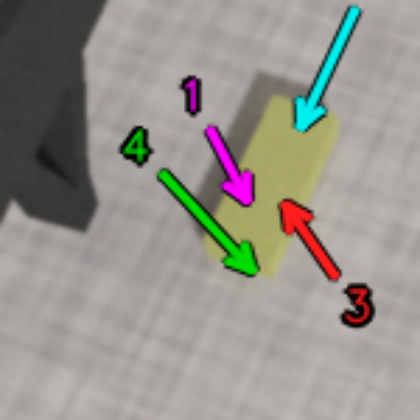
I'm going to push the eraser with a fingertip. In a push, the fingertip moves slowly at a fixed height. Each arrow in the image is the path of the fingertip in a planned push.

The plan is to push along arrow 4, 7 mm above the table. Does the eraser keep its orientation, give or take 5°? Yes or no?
No
